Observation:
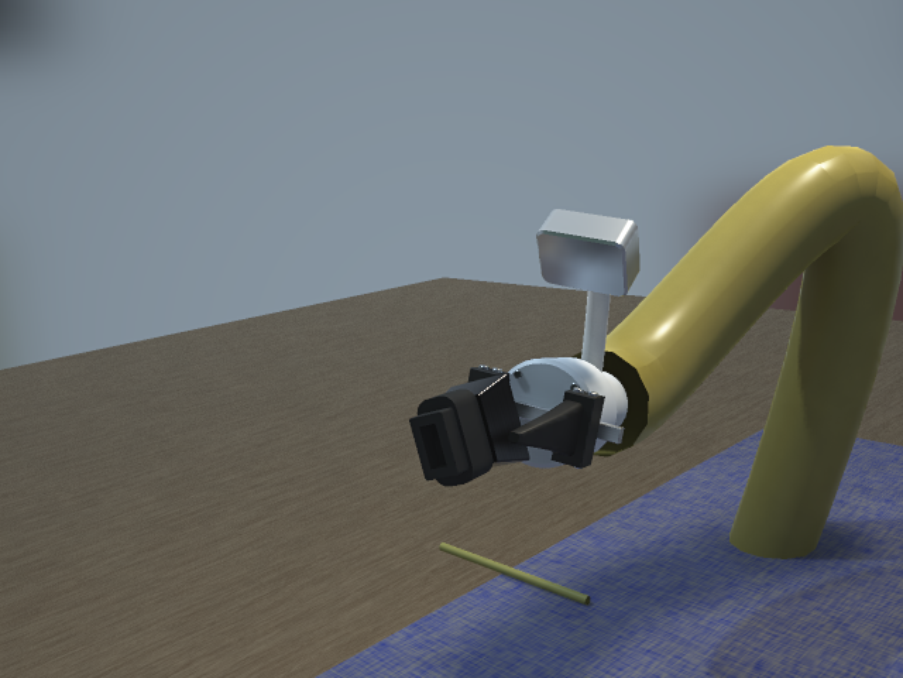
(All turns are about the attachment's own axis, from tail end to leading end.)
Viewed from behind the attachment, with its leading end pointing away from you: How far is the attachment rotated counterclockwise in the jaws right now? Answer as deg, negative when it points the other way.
-25.6
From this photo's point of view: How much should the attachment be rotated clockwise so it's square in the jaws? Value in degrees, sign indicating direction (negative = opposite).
+25.6
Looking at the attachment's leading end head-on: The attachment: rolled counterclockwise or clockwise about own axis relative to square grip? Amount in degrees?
Counterclockwise, 25.6°
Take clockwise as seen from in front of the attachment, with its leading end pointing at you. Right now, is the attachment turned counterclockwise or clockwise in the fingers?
Counterclockwise
